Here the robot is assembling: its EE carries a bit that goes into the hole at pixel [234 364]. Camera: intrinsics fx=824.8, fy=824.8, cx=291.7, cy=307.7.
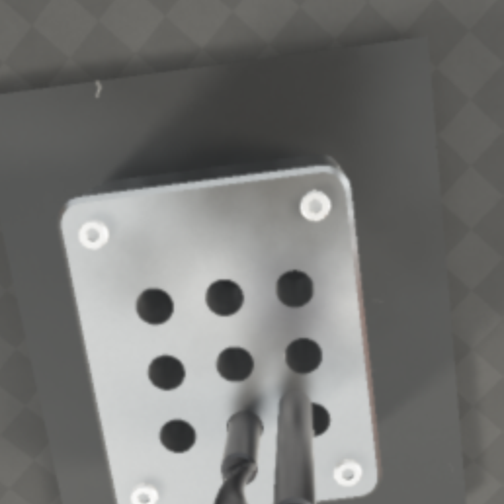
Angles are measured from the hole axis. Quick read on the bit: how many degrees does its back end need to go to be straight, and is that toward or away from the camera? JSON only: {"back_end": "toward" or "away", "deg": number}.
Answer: {"back_end": "toward", "deg": 2}
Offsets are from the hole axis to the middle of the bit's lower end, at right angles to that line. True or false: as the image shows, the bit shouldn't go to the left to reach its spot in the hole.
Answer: False
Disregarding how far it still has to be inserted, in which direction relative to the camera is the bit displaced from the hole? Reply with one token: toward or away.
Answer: away
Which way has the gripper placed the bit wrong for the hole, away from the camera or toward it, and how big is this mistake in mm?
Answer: Away from the camera, 6 mm.
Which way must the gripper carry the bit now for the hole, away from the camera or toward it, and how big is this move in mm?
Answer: Toward the camera, 6 mm.
